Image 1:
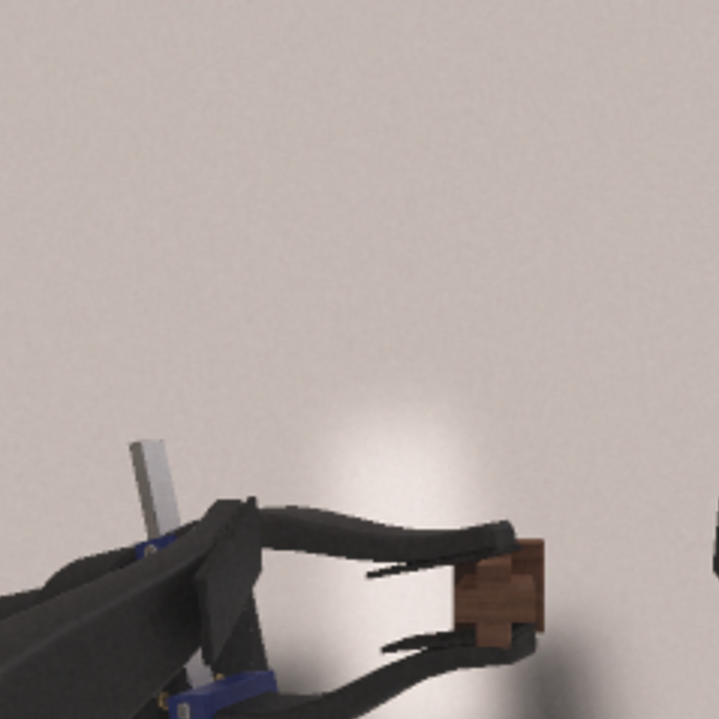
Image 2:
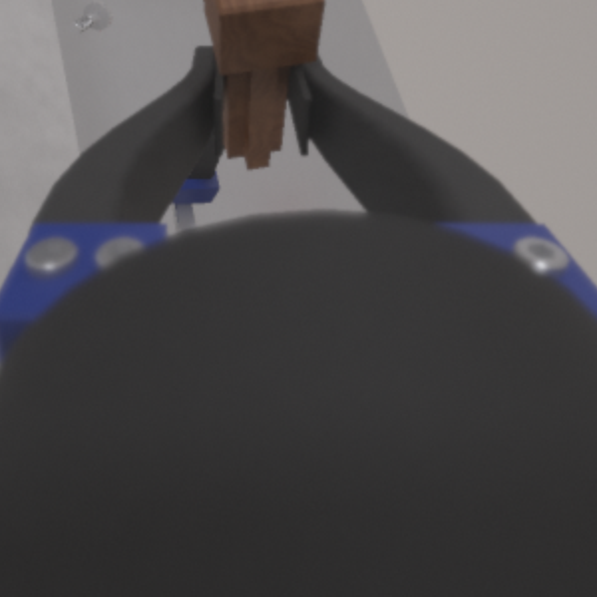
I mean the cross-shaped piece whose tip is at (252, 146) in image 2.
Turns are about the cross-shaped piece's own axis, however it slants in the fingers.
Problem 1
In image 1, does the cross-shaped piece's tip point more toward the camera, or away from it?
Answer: Toward

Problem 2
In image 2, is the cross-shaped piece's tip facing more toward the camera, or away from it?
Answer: Away

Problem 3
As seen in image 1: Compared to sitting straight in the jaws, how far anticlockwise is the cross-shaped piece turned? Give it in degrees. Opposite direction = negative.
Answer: -11
